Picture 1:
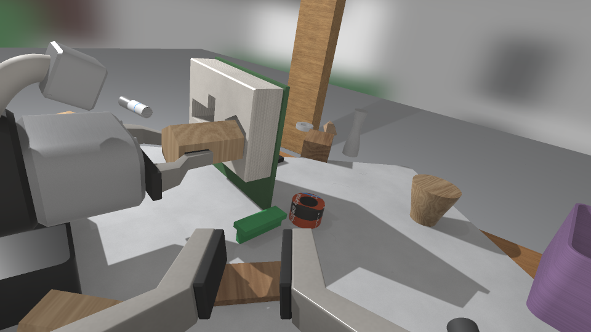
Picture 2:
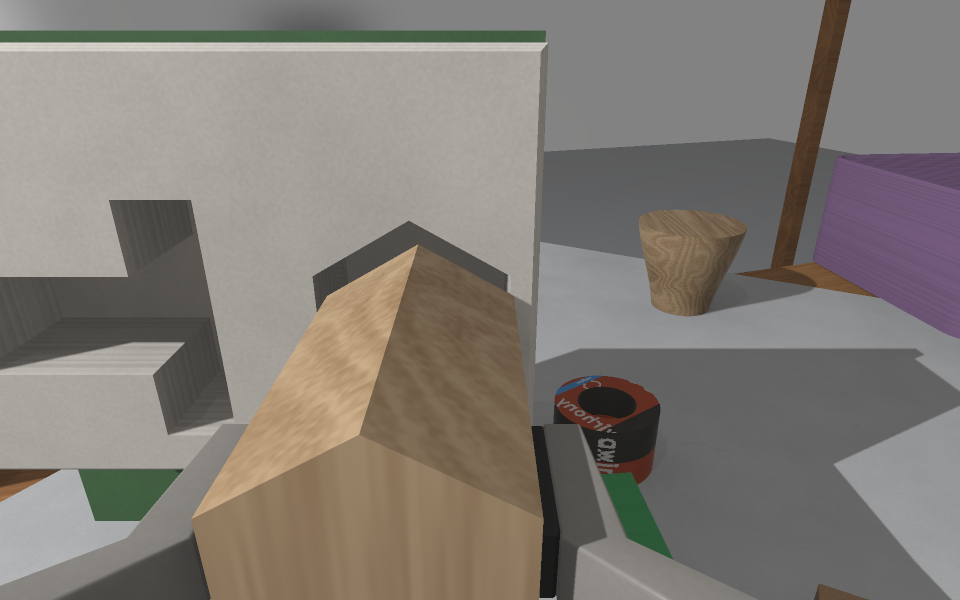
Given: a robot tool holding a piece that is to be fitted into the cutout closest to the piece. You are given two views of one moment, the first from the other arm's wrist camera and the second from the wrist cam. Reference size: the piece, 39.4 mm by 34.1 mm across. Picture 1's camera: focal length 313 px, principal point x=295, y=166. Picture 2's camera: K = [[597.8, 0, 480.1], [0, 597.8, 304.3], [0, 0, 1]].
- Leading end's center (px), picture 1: x=233, y=140
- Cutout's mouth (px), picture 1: x=234, y=137
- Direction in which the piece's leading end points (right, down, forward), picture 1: [0.75, -0.17, 0.64]
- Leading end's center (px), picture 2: x=422, y=343
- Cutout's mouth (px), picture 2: x=414, y=327
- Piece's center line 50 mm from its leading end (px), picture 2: x=383, y=547
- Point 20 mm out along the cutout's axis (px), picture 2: x=401, y=382
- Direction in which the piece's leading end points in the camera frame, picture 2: [0.00, -0.40, 0.92]
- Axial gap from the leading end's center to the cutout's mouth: 1.6 mm
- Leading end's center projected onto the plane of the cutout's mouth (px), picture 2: x=423, y=340
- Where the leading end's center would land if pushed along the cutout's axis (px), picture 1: x=234, y=140
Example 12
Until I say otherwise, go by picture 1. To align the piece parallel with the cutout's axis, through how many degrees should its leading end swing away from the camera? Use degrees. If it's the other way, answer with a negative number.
0
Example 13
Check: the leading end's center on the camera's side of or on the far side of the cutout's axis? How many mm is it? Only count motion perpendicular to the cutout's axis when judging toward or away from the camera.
Camera's side, 0.4 mm
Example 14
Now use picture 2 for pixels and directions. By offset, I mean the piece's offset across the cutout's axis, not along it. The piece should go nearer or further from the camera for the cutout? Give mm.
Nearer, 2.2 mm.
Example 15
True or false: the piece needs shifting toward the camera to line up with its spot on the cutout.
True
